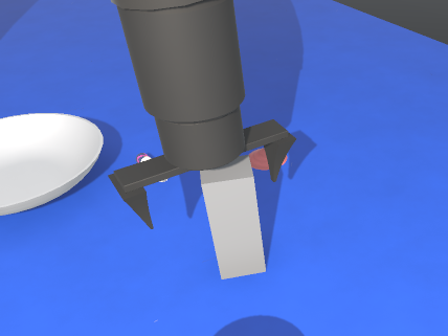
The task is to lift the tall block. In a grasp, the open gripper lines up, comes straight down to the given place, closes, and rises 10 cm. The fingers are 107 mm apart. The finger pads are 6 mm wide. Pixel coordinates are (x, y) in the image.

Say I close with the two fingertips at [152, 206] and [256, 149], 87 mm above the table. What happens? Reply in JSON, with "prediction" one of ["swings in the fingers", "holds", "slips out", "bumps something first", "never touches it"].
{"prediction": "slips out"}
